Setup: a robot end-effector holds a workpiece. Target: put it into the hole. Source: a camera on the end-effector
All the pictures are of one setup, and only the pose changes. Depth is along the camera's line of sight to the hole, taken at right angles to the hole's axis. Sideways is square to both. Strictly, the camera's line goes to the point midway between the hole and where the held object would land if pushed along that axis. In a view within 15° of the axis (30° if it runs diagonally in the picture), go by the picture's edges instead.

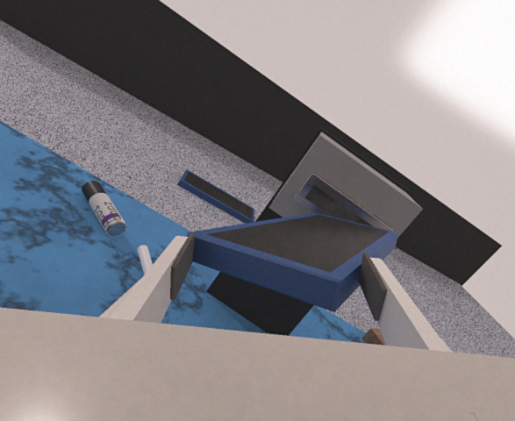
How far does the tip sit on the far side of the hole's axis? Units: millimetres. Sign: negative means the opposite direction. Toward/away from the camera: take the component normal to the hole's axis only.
5.1

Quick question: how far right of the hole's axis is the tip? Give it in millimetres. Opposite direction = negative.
4.9

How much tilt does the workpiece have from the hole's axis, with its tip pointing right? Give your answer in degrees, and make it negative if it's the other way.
15

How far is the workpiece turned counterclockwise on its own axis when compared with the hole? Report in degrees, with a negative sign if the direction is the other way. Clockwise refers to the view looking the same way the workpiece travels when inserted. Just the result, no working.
27

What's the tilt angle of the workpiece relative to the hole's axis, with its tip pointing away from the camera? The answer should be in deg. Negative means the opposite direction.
15

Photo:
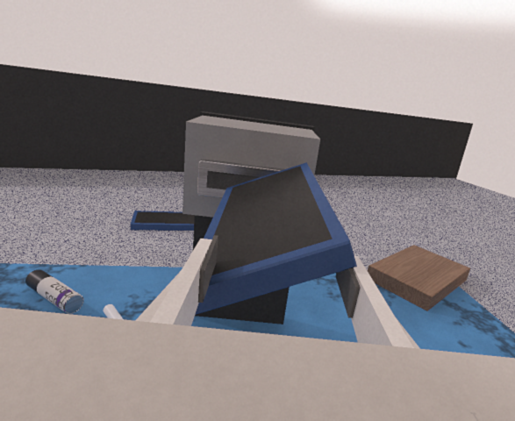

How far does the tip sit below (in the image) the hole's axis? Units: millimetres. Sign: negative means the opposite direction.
-2.0

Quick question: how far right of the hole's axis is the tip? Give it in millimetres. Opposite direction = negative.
12.1

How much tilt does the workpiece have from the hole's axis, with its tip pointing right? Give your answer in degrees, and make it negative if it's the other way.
-1

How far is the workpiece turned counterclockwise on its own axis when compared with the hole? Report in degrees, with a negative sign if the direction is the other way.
25

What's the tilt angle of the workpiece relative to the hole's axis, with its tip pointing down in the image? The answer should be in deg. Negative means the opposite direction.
1

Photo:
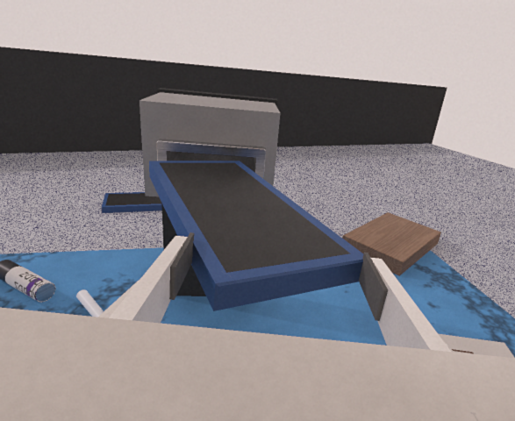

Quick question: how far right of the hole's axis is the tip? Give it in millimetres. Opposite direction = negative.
-7.4

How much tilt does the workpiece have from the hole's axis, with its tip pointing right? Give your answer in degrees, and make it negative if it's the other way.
-20

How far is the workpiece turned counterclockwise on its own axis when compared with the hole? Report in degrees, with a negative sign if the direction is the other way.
-2

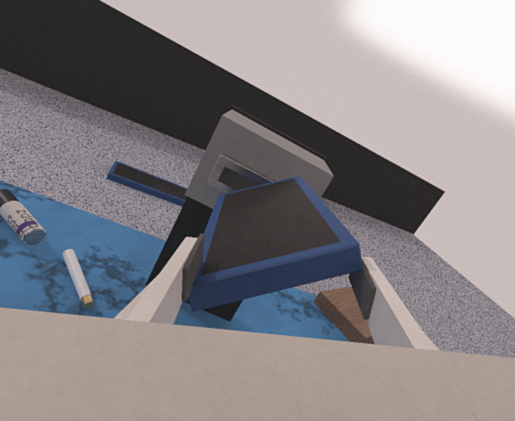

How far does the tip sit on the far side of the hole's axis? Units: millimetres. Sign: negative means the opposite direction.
-4.4

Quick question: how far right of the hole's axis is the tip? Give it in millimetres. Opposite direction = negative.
1.9

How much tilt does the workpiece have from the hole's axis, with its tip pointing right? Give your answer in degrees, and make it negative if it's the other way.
-4

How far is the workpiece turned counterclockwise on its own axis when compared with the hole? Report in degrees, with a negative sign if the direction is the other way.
41

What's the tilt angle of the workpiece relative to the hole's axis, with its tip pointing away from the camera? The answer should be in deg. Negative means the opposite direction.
6

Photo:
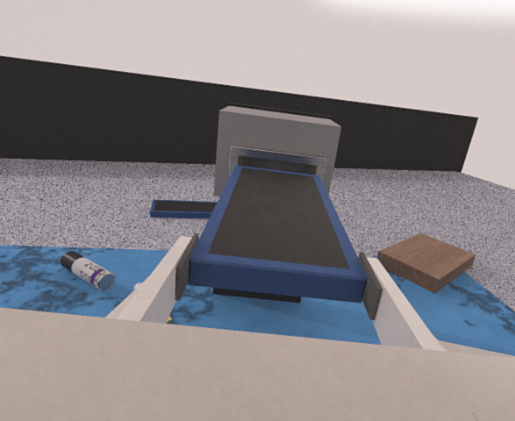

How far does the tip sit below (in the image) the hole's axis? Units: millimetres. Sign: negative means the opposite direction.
0.0

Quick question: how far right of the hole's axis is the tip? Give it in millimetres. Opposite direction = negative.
0.0

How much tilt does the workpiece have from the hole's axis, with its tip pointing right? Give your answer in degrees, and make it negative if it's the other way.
0

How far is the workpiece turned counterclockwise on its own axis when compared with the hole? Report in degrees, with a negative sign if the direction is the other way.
0

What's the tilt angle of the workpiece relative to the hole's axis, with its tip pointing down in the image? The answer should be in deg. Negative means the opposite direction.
0
